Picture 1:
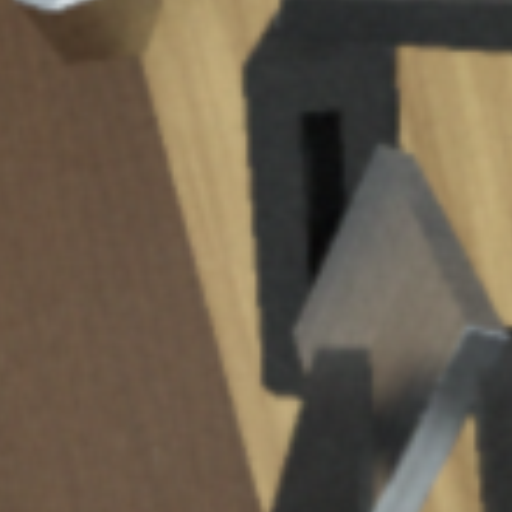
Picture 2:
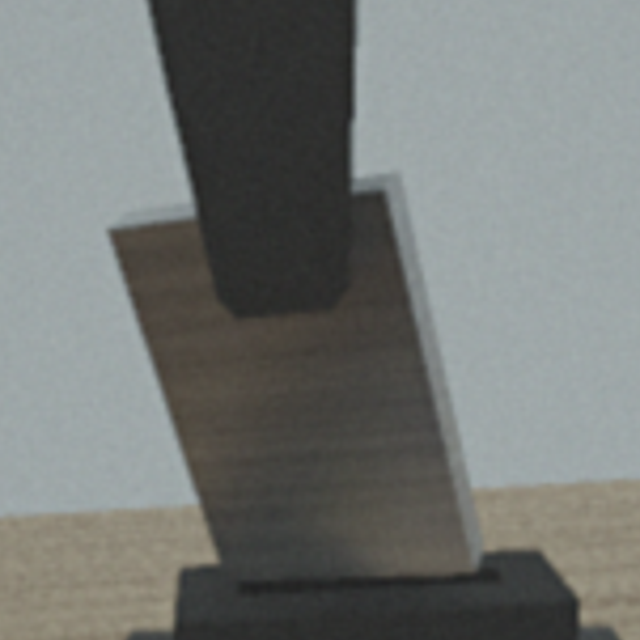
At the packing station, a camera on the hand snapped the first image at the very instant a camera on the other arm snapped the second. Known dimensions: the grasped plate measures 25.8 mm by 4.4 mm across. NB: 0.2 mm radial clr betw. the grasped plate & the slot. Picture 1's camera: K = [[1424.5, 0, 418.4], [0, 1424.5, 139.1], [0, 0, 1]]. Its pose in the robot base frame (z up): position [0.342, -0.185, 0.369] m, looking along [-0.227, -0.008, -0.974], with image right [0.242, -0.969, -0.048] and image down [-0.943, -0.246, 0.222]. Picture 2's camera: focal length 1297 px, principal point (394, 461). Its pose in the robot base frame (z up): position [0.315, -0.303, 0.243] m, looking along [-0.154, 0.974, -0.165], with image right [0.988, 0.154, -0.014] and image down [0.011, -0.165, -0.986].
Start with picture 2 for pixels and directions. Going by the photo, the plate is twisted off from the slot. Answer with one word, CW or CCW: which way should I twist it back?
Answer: CCW

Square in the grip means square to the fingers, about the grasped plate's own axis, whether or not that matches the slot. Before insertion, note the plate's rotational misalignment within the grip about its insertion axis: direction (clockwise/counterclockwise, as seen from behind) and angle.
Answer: Clockwise, 26.0°

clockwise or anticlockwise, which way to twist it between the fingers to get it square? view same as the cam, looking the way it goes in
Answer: anticlockwise

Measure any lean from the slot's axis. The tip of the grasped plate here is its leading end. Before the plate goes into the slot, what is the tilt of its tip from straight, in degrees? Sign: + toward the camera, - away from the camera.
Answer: -14.2°

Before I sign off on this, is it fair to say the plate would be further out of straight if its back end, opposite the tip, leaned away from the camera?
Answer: No

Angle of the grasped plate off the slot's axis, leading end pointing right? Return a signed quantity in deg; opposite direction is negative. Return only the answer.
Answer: +12.4

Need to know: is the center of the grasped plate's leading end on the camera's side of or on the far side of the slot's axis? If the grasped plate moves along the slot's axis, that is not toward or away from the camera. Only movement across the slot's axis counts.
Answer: Camera's side
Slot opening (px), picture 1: (326, 220)
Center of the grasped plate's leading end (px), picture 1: (352, 244)
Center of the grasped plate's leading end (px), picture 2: (352, 565)
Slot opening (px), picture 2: (371, 580)
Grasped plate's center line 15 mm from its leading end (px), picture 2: (314, 431)
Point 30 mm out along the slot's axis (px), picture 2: (366, 279)
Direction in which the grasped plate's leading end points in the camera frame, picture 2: [0.22, 0.86, 0.45]
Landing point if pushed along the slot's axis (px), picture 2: (353, 591)
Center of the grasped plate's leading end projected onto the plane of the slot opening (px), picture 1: (352, 237)

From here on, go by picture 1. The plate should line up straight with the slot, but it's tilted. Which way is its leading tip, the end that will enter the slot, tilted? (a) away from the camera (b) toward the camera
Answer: b

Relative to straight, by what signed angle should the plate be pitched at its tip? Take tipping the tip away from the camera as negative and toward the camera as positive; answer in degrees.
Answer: -11.5°

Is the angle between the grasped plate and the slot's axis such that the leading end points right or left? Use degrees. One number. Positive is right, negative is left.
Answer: -15.0

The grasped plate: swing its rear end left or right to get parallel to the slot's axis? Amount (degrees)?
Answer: 15.0 deg left

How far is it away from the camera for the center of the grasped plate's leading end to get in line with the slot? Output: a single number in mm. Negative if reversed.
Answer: -2

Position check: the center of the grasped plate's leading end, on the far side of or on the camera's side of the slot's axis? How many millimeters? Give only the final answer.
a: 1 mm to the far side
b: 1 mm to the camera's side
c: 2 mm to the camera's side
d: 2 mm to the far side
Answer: d
